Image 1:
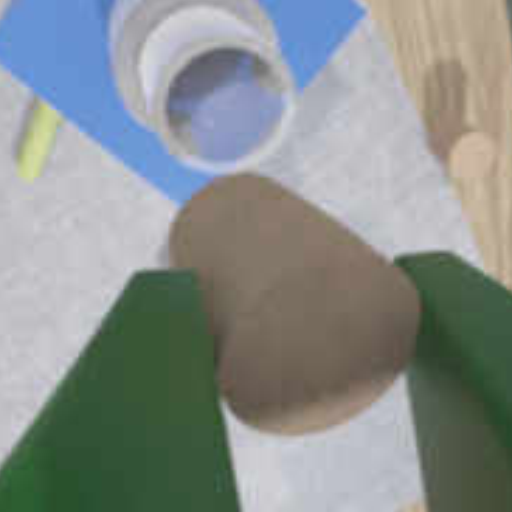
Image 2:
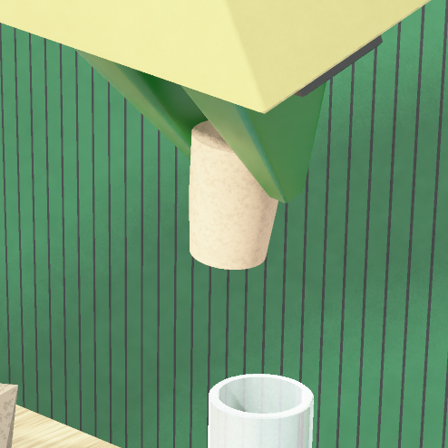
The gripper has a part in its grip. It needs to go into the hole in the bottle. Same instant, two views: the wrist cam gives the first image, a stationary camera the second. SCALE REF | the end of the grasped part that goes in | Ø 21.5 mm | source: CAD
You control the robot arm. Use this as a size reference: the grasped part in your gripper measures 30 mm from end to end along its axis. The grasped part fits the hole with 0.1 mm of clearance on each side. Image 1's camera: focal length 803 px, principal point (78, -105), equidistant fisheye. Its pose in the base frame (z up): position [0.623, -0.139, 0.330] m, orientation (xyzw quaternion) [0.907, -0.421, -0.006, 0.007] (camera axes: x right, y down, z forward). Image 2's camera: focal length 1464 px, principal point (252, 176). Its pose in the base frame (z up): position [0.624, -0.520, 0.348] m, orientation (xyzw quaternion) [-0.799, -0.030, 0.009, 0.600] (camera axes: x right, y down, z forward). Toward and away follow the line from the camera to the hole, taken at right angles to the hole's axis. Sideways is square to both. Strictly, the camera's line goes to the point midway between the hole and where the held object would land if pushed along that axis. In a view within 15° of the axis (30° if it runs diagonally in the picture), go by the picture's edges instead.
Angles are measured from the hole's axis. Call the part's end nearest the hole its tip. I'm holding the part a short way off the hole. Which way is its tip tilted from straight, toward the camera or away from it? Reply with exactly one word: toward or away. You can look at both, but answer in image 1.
toward
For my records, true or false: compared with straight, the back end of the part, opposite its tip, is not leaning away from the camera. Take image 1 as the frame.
False
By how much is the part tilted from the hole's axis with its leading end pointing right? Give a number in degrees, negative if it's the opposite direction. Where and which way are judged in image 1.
-6.8
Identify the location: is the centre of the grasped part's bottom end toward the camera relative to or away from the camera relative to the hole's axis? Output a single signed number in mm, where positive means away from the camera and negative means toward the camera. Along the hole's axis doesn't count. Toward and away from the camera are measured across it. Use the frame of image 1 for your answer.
4.5
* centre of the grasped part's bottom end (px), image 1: (235, 235)
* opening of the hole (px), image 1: (225, 105)
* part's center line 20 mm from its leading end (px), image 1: (288, 304)
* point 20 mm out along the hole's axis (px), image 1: (247, 141)
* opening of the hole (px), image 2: (261, 394)
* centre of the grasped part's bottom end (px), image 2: (227, 252)
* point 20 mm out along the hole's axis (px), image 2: (263, 320)
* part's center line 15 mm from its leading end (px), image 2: (233, 196)
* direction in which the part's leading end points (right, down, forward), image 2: [-0.10, 0.92, 0.38]
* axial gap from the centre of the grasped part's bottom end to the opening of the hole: 37.7 mm
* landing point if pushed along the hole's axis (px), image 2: (225, 395)
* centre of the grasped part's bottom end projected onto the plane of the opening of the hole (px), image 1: (197, 147)
